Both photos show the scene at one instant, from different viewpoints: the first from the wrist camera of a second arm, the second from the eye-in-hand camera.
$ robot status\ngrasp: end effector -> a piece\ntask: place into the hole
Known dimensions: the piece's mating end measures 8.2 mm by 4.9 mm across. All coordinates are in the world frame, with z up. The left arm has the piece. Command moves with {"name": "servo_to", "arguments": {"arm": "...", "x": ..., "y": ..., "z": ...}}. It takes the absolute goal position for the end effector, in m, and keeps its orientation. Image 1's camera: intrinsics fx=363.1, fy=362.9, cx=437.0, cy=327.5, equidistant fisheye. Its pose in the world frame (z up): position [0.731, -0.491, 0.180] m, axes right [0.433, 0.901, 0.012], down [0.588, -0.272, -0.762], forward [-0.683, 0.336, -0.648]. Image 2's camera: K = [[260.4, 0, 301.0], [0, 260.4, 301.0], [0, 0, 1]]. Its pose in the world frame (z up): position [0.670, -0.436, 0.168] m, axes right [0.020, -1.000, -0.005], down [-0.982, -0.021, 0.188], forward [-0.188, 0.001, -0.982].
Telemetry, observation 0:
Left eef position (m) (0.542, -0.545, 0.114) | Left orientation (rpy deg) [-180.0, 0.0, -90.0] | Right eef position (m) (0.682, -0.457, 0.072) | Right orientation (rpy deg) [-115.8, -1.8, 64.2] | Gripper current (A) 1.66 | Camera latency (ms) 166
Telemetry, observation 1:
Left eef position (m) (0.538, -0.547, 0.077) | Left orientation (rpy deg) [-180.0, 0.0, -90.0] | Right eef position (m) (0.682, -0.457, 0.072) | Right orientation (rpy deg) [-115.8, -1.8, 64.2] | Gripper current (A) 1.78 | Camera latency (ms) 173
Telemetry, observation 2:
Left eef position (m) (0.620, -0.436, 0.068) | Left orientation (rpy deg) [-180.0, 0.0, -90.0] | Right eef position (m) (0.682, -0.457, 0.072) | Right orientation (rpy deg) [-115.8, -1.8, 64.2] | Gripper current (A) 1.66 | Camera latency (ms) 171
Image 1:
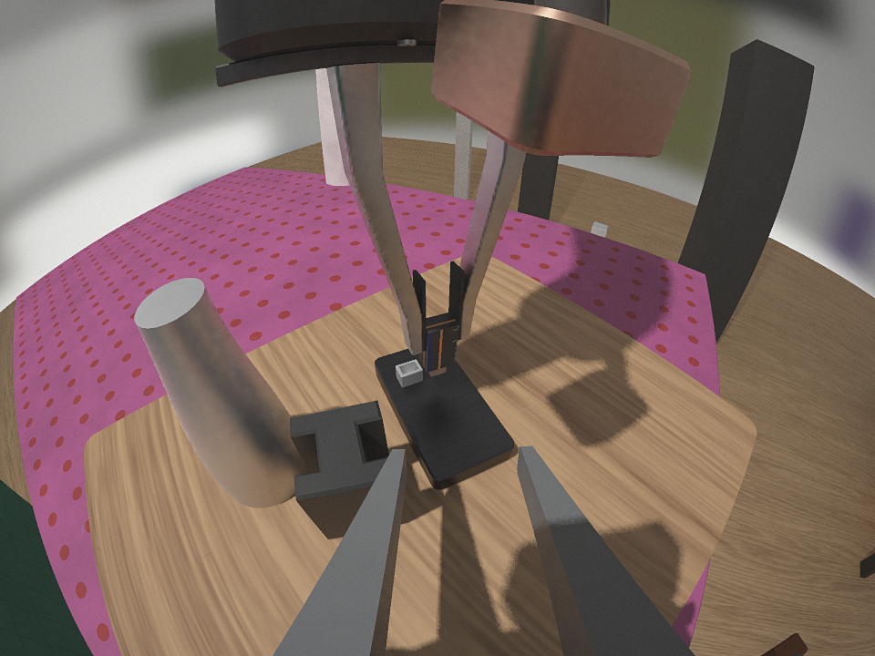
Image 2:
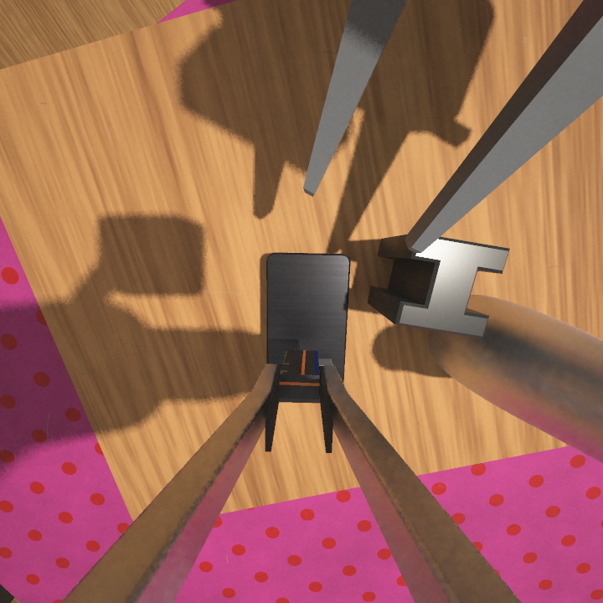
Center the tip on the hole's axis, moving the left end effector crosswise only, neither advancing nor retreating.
{"name": "servo_to", "arguments": {"arm": "left", "x": 0.608, "y": -0.446, "z": 0.068}}
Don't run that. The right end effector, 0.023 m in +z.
{"name": "servo_to", "arguments": {"arm": "right", "x": 0.682, "y": -0.457, "z": 0.095}}
